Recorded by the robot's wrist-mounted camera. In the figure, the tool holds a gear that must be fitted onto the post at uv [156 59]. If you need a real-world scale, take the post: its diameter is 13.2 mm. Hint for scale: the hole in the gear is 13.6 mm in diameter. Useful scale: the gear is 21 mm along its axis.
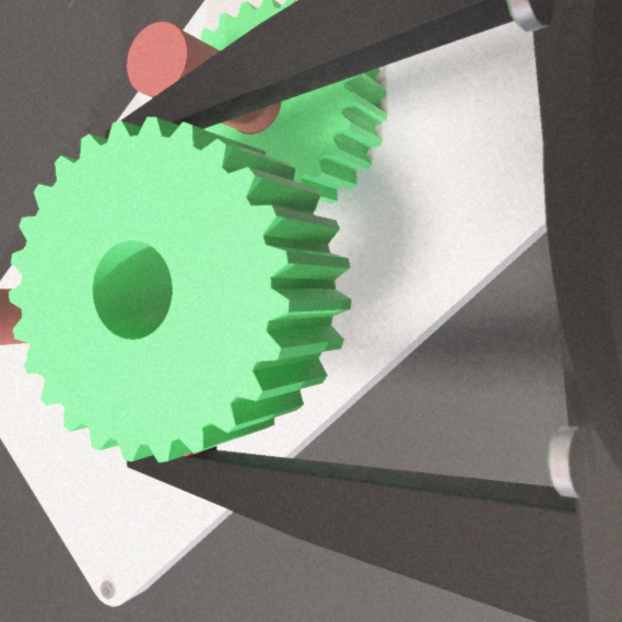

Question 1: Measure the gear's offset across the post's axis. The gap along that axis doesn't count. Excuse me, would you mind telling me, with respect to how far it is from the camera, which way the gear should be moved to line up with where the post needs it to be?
Farther from the camera
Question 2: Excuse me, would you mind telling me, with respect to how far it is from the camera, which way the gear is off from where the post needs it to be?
Too near the camera
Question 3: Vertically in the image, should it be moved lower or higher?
Higher
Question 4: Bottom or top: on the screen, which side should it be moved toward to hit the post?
top
